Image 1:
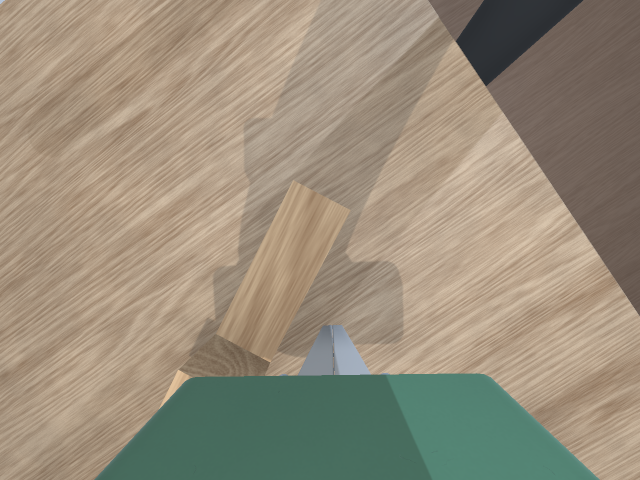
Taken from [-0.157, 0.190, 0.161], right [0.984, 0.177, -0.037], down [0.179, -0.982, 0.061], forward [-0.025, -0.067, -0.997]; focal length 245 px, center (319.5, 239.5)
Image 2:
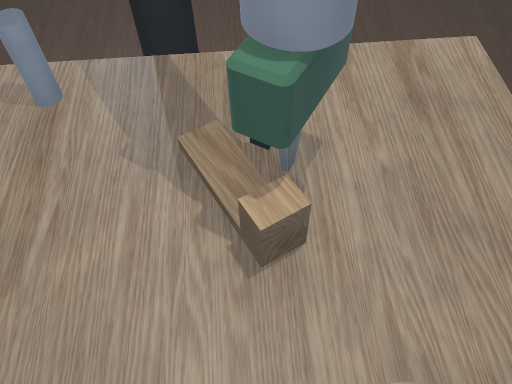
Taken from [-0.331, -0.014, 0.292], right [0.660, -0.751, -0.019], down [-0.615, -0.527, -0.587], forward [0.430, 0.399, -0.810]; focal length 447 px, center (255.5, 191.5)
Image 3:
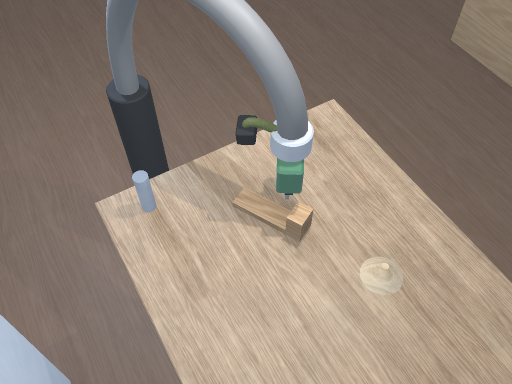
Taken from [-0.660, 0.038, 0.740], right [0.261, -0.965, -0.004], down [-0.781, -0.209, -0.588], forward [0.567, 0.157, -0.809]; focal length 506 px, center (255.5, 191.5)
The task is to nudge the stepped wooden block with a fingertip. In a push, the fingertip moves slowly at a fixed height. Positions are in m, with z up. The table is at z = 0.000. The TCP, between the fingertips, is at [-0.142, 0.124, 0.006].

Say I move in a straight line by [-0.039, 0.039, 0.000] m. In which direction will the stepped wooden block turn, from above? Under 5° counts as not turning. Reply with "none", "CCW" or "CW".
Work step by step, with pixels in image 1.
The push goes from [332, 329] to [283, 259].
In image 1, it goes mostly up.
The center of mass is at [254, 324]. Projected to the push's height, it's at [259, 318].
The push's line passes right of the center of mass.
Pushing up, right of the center of mass, turns it counterclockwise.
Answer: CCW
